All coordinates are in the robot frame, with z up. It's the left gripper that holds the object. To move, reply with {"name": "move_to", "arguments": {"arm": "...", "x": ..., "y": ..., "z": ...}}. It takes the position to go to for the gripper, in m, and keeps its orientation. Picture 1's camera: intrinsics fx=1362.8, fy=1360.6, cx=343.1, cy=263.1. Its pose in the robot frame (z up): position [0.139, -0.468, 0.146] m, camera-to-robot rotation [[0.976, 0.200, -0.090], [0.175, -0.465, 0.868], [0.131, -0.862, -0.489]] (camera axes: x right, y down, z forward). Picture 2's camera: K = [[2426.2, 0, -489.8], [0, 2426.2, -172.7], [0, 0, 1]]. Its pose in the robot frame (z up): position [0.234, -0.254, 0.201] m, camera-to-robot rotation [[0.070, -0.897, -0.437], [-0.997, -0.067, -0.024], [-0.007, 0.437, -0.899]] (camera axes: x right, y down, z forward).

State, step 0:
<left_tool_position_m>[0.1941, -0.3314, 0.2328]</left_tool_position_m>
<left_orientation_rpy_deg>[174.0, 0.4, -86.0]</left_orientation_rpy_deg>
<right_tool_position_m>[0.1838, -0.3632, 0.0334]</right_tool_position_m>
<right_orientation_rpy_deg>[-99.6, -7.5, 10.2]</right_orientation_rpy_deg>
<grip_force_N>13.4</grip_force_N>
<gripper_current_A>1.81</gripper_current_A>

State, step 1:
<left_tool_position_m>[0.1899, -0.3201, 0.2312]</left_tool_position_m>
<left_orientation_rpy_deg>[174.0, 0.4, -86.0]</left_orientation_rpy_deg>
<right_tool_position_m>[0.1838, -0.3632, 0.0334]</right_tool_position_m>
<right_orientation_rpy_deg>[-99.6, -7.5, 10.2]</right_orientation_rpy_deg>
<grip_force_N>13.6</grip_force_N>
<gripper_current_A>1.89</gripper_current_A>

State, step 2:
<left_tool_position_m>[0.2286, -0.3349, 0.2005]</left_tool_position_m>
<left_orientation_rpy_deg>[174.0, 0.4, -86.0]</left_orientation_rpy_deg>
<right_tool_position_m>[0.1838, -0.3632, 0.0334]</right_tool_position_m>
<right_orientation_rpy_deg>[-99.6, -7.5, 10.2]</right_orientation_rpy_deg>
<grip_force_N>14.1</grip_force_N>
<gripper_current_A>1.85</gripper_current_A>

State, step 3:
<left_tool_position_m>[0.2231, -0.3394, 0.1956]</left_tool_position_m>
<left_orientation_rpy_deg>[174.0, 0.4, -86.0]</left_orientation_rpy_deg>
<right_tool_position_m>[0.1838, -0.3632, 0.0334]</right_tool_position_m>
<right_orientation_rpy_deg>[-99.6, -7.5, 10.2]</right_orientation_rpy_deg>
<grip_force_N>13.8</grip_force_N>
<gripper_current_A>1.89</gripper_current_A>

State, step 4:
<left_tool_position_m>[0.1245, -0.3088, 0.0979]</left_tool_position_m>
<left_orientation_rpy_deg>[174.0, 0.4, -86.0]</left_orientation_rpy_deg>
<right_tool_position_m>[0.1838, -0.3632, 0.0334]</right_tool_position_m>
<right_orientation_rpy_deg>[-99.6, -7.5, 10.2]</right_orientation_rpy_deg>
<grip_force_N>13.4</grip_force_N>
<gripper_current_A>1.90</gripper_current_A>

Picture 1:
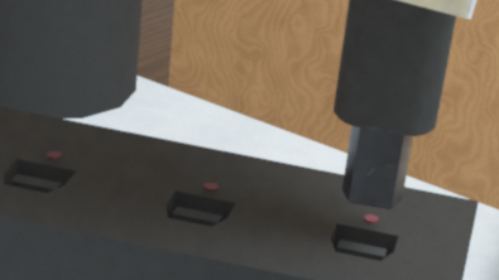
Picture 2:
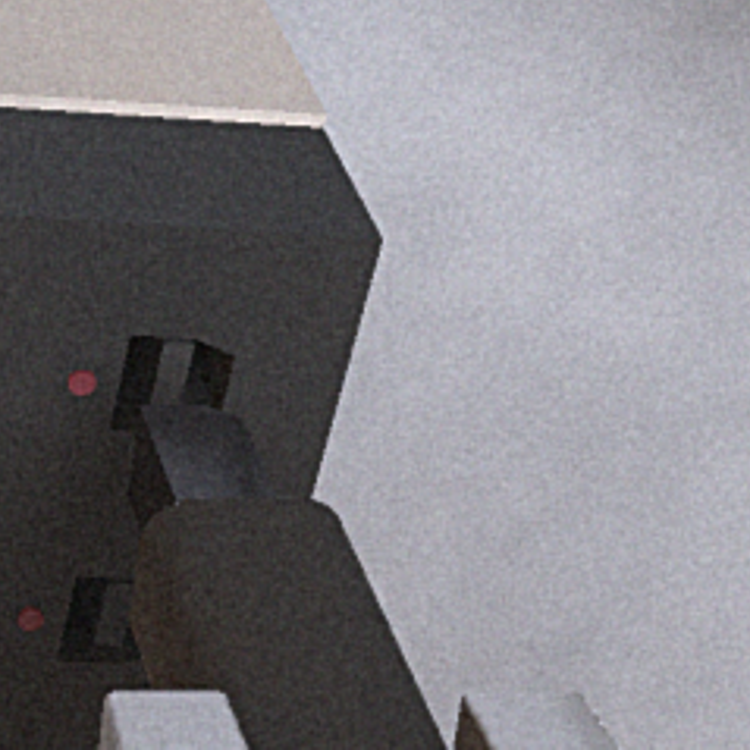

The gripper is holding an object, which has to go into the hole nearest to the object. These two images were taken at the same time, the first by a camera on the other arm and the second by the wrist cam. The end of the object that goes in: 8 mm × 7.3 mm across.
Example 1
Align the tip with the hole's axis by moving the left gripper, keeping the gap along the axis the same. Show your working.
Now at [0.1245, -0.3088, 0.0979]
Move by [-0.0001, -0.0009, 0.0000]
x: 0.1245 - 0.0001 = 0.1244
y: -0.3088 - 0.0009 = -0.3097
z: 0.0979 + 0.0000 = 0.0979
Answer: {"name": "move_to", "arguments": {"arm": "left", "x": 0.1244, "y": -0.3097, "z": 0.0979}}
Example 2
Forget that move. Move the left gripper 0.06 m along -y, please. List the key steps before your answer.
Now at [0.1245, -0.3088, 0.0979]
Move by [0.0000, -0.0600, 0.0000]
x: 0.1245 + 0.0000 = 0.1245
y: -0.3088 - 0.0600 = -0.3688
z: 0.0979 + 0.0000 = 0.0979
Answer: {"name": "move_to", "arguments": {"arm": "left", "x": 0.1245, "y": -0.3688, "z": 0.0979}}
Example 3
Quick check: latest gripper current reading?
1.90 A
